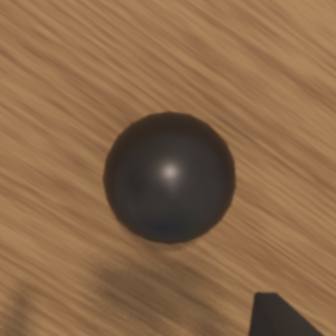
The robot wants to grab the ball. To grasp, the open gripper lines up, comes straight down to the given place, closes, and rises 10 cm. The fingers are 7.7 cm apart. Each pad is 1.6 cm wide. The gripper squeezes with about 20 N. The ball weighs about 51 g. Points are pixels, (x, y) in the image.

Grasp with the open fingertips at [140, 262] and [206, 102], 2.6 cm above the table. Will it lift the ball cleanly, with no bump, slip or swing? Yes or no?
Yes
